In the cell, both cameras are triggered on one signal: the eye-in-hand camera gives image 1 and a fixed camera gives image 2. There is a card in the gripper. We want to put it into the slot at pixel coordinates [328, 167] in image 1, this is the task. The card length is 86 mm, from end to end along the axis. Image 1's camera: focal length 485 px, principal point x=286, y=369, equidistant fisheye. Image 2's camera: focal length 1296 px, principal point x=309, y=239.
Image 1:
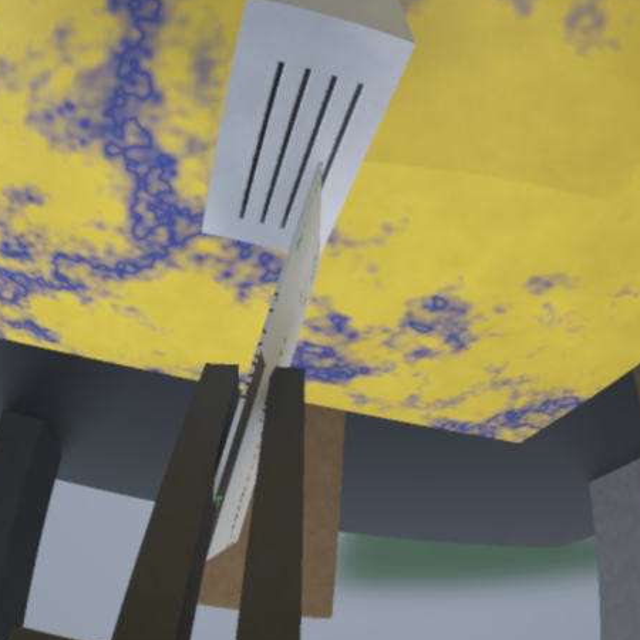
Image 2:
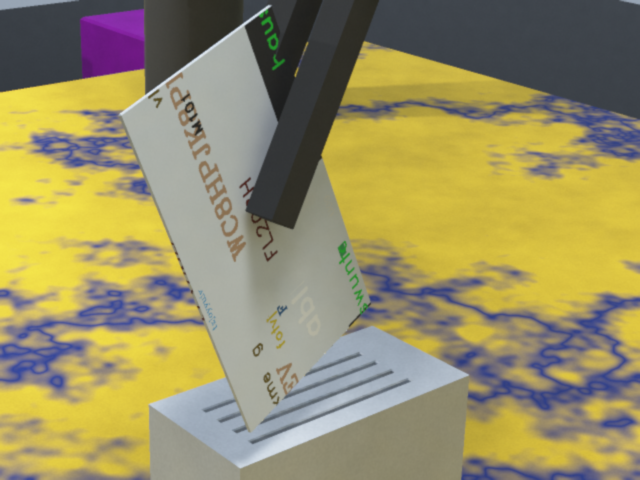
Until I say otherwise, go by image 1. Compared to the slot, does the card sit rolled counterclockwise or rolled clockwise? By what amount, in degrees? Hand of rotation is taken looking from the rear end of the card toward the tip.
counterclockwise, 13°
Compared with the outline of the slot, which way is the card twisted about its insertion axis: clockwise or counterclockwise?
It's twisted counterclockwise.
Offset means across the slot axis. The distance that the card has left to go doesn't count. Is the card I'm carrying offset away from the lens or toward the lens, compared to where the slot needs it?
It's offset away from the lens.
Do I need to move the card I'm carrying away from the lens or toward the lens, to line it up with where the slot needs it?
I need to move it toward the lens.
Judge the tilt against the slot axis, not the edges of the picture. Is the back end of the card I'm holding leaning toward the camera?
No.
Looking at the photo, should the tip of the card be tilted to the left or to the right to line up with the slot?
To the left.
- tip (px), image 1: x=319, y=224
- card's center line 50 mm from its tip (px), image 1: x=263, y=404
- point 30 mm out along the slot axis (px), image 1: x=324, y=240
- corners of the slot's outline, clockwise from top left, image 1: x=357, y=86, x=363, y=88, x=305, y=232, x=301, y=231
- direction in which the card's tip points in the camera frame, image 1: [0.28, -0.93, 0.23]
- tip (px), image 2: x=313, y=365
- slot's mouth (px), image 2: x=334, y=409
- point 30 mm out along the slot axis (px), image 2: x=338, y=304
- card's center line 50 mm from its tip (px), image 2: x=250, y=195
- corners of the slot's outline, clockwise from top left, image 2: x=251, y=439, x=405, y=379, x=409, y=381, x=255, y=442
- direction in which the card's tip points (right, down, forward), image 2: [0.30, 0.84, 0.45]
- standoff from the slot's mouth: 16 mm
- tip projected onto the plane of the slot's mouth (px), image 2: x=311, y=419
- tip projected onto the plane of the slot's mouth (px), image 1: x=321, y=188
